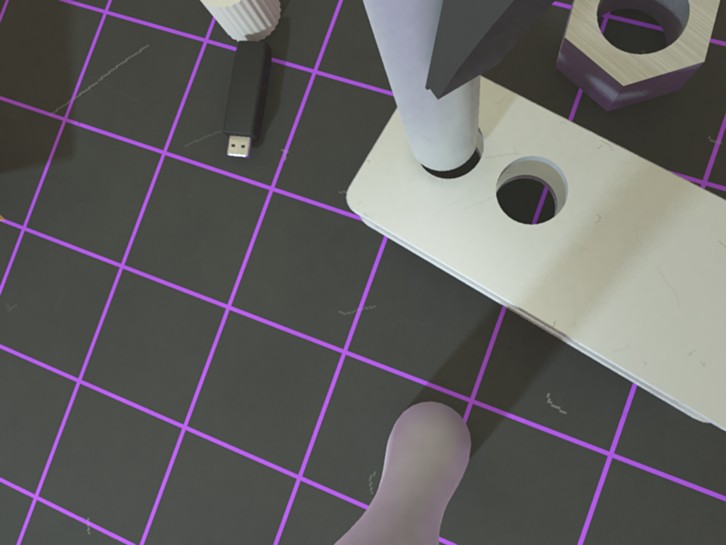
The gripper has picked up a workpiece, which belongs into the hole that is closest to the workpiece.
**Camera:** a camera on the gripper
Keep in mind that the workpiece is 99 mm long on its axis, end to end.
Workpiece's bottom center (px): (443, 137)
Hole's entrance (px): (449, 145)
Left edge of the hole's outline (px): (415, 151)
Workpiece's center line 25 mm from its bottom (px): (438, 101)
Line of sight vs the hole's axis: 18 degrees
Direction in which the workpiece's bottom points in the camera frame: [0.18, 0.09, 0.98]
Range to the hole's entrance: 16.5 cm
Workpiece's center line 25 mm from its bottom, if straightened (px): (438, 101)
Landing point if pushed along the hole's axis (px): (444, 143)
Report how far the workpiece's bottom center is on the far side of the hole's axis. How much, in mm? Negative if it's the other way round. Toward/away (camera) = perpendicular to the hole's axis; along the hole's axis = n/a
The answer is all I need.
1.0
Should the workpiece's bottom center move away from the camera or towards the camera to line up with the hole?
Towards
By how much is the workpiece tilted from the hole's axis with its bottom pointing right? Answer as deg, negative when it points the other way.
0
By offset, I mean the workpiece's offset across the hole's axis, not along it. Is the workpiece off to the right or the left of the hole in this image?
The left
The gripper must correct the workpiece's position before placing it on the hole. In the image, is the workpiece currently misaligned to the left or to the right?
To the left
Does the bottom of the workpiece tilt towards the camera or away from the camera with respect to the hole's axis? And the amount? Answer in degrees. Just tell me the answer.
0 degrees
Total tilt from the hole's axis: 0 degrees
